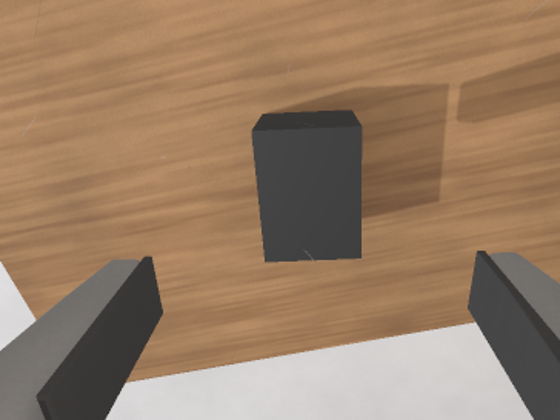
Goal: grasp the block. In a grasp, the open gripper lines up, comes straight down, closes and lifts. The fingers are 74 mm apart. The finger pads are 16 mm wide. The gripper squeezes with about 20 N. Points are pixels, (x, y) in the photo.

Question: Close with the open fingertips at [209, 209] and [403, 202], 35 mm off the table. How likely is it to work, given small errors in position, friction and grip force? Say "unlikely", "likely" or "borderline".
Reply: borderline
